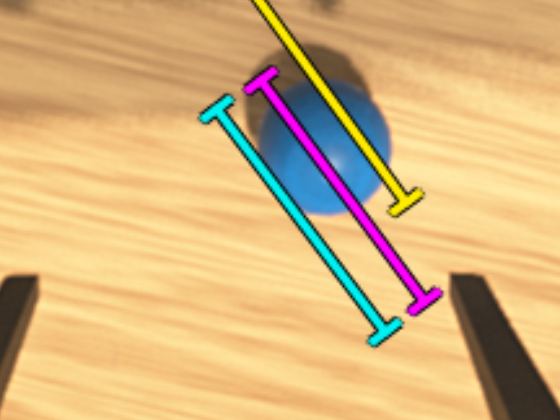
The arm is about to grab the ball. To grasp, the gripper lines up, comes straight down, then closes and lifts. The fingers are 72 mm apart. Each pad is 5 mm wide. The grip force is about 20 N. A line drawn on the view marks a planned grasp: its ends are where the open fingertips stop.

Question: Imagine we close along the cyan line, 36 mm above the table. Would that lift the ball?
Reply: No.
